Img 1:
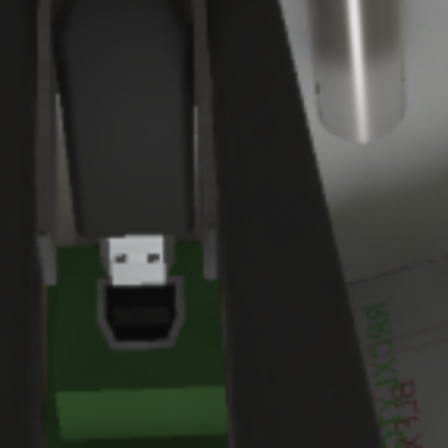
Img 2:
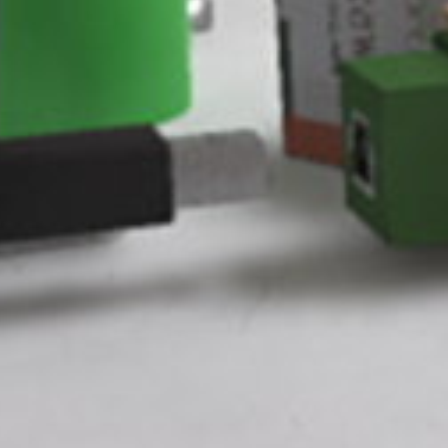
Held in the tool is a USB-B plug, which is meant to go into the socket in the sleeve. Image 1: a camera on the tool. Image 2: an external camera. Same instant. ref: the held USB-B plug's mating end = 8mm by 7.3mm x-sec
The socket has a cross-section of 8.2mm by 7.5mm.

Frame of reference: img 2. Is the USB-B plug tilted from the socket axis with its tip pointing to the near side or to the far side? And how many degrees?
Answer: 0.1° to the far side

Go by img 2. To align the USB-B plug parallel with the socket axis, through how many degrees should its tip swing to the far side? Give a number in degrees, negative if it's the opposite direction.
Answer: -0.1

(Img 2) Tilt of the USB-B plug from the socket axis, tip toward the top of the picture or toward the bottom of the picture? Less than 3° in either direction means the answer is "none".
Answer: none
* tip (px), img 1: (137,256)
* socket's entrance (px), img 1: (140,312)
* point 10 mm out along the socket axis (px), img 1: (138,268)
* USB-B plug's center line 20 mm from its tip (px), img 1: (131,153)
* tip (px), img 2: (260,162)
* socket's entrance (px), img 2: (361,151)
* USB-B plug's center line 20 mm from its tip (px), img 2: (98,180)
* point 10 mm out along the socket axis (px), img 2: (282,160)
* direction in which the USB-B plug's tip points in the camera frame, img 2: [0.98, -0.10, 0.19]
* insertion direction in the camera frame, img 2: [0.98, -0.10, 0.19]
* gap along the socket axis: 12.7 mm
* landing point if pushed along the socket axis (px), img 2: (361,151)
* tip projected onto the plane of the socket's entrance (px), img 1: (141,313)
